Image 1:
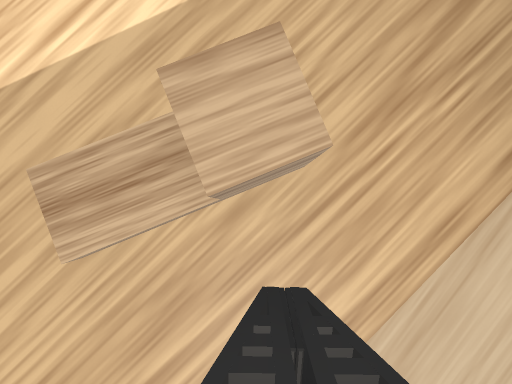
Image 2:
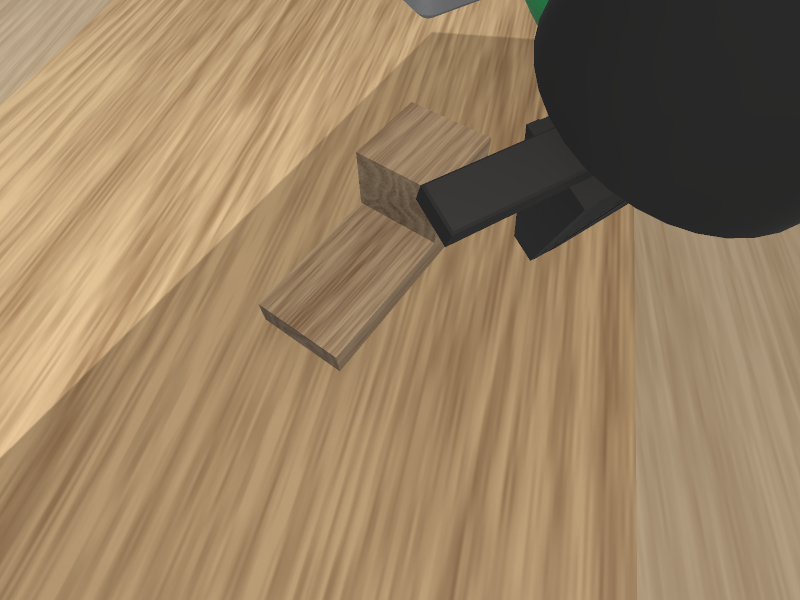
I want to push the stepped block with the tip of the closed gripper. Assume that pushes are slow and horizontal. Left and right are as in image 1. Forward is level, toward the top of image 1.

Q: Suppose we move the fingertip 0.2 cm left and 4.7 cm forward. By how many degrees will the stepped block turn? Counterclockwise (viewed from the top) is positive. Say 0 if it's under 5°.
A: 15
